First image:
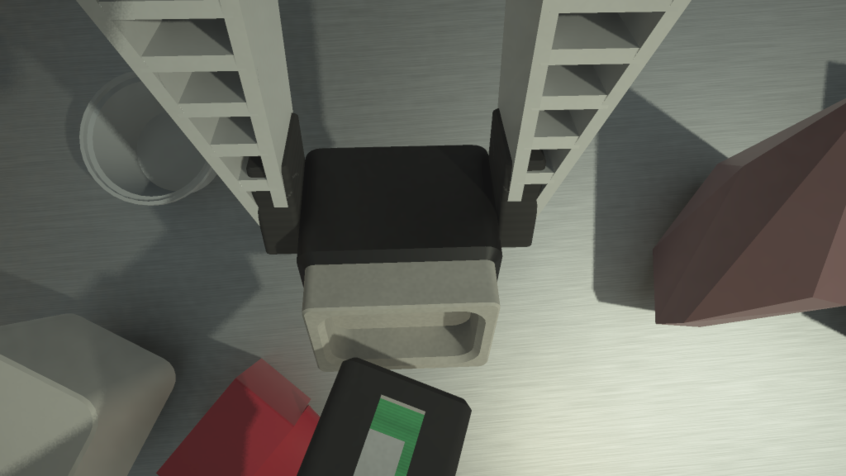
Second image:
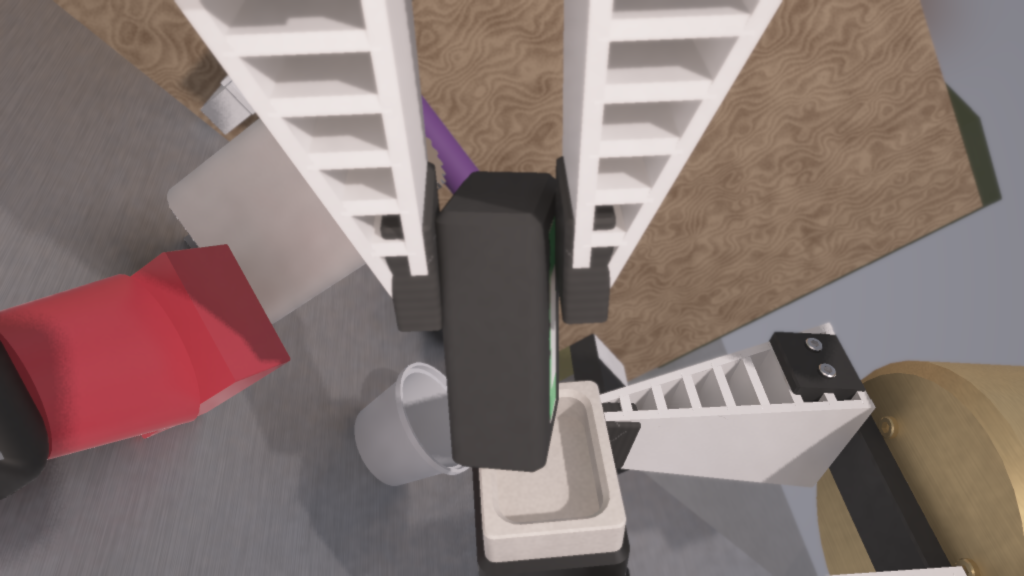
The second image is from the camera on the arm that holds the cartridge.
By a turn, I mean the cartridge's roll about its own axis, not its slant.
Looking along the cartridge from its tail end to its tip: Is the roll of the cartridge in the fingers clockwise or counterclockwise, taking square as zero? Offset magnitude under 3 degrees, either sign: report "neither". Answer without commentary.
Clockwise

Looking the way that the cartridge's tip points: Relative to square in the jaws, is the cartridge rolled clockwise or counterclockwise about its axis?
Clockwise

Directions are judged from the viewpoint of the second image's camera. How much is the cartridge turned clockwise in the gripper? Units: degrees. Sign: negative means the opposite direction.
11

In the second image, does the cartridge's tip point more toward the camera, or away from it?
Away
